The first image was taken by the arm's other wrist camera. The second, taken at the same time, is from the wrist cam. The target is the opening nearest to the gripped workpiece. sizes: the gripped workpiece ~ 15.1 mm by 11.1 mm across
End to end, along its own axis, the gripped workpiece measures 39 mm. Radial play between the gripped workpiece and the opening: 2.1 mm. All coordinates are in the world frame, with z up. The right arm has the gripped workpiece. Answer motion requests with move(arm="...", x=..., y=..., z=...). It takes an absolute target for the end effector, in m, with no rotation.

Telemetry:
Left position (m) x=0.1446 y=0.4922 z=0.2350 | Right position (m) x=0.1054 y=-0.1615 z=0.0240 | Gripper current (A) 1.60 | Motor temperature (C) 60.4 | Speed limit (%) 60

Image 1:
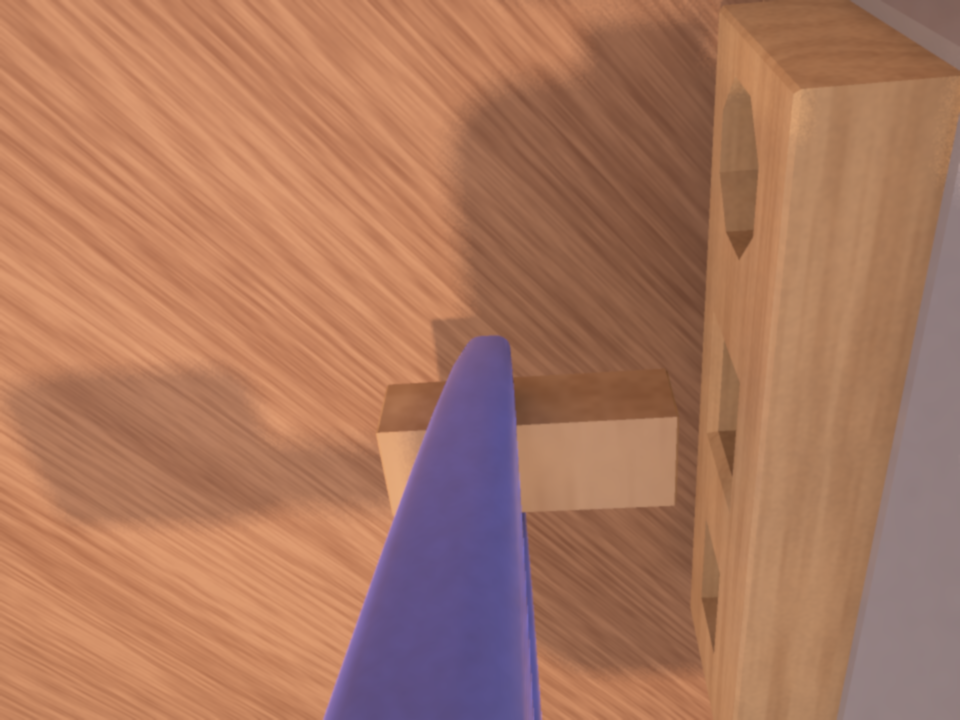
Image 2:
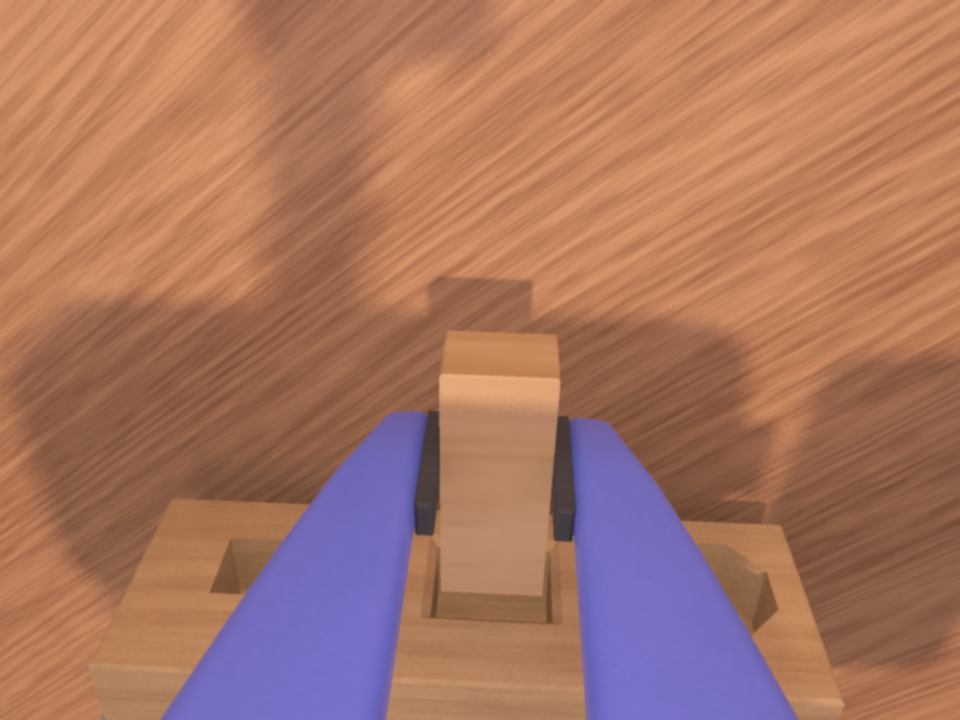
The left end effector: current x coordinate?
0.1446 m

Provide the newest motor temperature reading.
60.4 C
